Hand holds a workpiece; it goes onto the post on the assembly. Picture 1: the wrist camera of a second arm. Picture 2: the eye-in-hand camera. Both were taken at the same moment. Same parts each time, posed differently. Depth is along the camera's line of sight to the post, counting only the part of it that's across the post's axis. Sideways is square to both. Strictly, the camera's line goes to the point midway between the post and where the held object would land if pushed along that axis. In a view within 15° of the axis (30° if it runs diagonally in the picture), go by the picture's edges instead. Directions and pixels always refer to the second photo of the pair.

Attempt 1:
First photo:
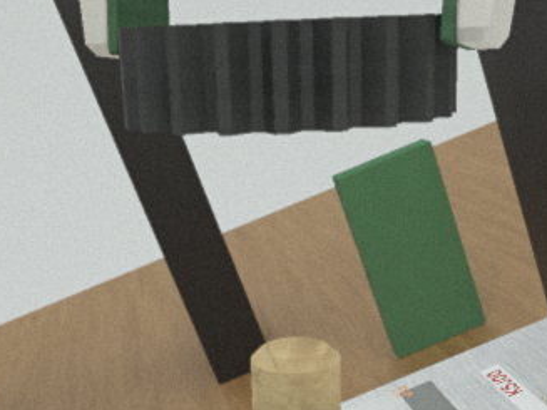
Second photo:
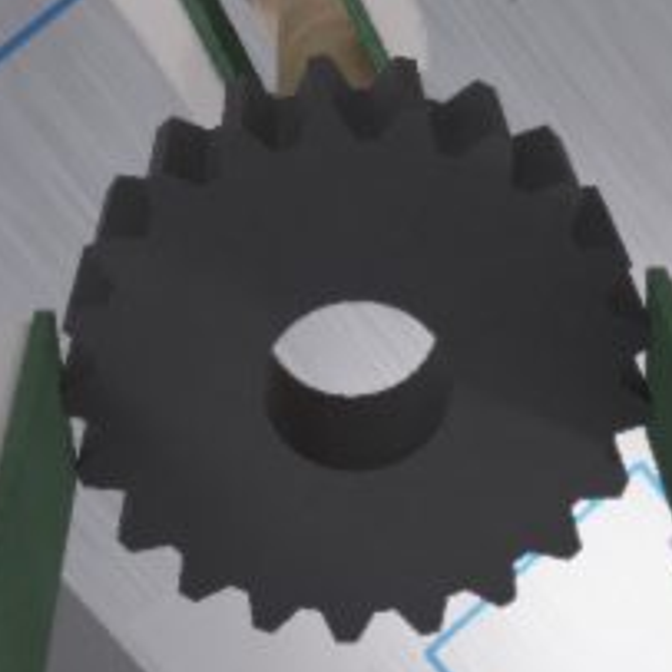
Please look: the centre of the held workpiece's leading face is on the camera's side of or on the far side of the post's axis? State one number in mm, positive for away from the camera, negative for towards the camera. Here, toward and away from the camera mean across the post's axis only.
0
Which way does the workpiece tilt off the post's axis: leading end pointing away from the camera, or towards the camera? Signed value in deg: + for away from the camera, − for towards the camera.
0
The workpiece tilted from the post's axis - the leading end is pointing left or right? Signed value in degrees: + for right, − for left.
0
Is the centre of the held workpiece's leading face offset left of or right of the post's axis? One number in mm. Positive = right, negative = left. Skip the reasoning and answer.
0
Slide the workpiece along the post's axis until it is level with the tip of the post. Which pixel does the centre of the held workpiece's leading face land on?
(341, 172)

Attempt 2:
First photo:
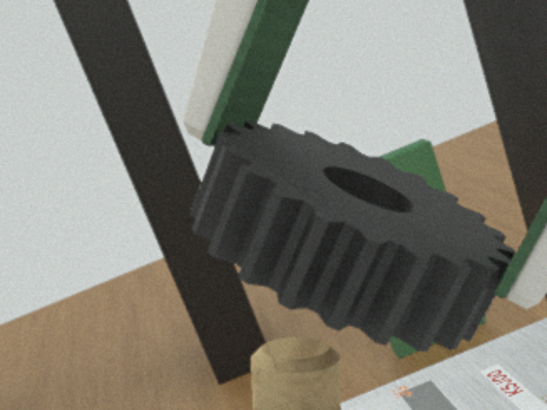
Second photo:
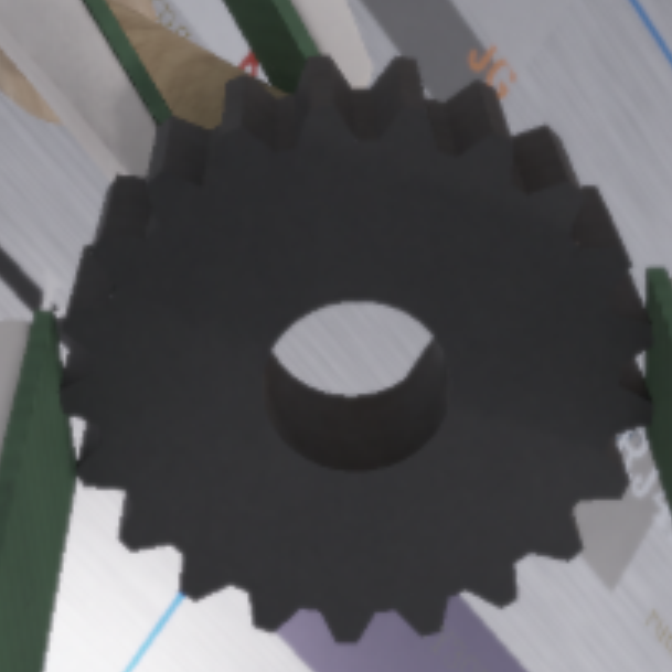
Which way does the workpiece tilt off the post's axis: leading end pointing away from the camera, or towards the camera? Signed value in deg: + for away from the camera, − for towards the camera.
+17
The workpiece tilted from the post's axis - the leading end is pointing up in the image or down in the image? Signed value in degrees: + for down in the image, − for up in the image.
-18
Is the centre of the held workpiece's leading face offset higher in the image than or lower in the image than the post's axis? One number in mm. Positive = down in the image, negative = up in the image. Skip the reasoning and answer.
+6
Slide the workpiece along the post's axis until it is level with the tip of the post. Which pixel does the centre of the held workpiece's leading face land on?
(292, 272)

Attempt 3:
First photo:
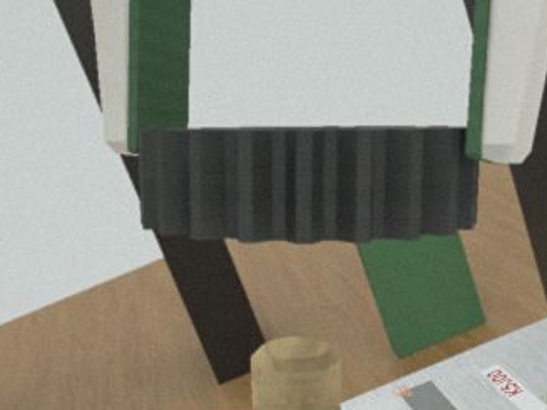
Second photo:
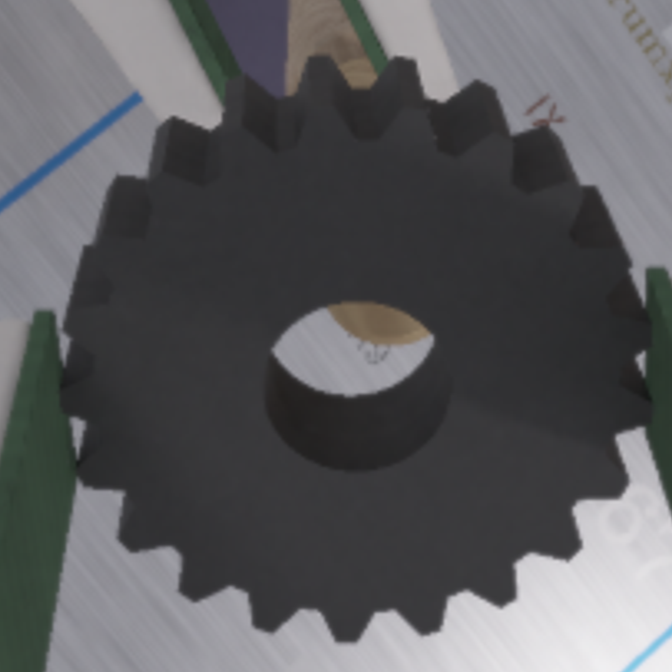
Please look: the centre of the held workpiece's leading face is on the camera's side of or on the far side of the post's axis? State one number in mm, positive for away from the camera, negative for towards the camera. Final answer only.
-4
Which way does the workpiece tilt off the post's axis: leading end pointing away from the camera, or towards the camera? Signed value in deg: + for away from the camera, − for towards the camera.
-5
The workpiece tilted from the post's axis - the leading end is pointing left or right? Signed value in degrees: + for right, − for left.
0
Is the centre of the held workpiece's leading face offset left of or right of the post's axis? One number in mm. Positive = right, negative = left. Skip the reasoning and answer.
-3
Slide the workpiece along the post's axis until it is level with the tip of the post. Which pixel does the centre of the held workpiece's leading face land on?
(346, 242)

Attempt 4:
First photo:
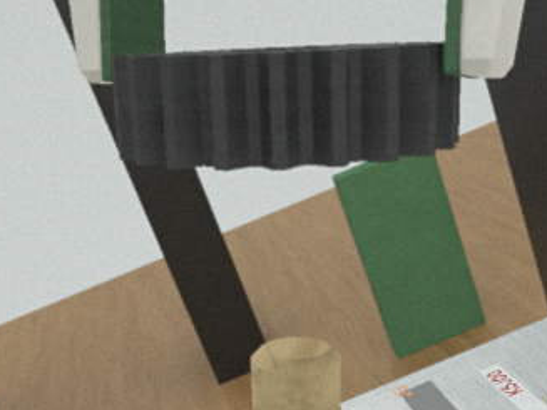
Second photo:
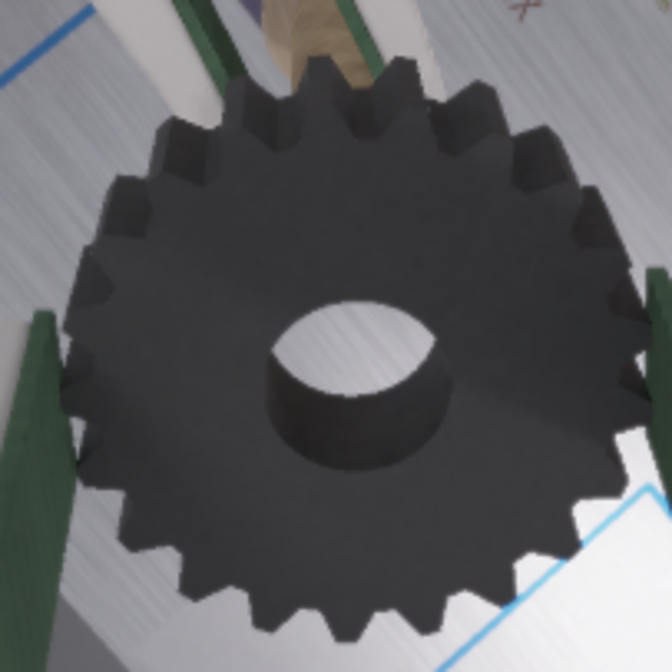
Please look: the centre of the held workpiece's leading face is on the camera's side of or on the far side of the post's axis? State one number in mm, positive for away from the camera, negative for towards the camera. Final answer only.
-4
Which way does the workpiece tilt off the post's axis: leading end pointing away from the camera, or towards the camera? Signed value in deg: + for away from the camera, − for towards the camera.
0
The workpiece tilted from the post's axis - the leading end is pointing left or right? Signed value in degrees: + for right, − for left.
0
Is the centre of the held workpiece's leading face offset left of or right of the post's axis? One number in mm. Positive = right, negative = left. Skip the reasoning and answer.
-1
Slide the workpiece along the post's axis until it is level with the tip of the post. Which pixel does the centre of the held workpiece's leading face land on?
(342, 185)

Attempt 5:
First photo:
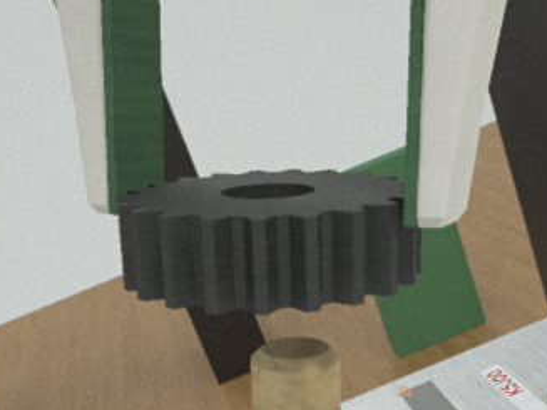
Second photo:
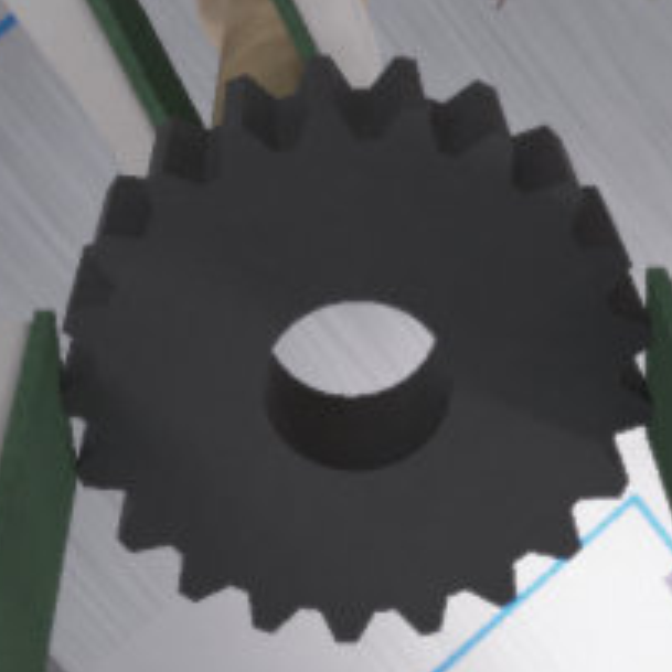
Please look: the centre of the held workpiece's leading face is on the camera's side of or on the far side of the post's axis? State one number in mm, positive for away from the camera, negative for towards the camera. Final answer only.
+4
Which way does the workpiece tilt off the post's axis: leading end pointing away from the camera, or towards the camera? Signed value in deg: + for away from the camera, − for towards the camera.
0
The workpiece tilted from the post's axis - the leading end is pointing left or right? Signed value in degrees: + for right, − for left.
0
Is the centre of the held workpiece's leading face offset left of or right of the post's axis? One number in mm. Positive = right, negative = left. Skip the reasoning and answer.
+5
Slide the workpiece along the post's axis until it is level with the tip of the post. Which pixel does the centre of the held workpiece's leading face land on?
(348, 268)

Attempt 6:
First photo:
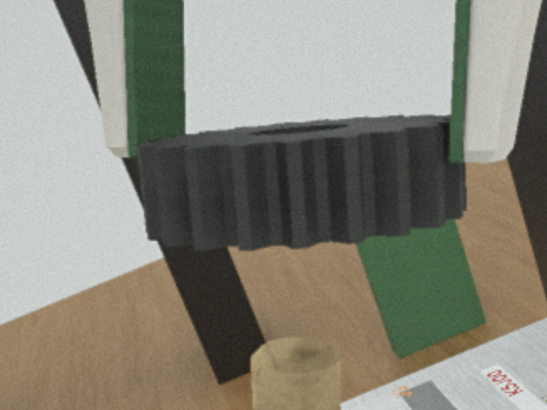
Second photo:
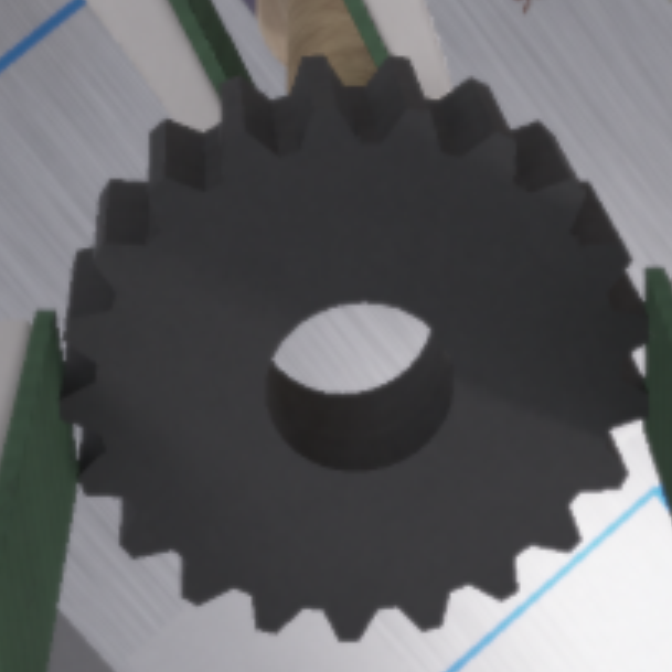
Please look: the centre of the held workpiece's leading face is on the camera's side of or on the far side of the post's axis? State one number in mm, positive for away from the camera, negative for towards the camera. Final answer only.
+1
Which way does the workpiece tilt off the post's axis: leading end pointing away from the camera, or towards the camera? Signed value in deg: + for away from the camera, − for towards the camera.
-1
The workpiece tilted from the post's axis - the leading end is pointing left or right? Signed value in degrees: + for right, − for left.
-3
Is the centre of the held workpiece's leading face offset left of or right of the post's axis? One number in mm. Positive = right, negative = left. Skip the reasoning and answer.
-2
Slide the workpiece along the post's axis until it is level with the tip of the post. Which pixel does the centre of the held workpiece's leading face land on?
(339, 226)
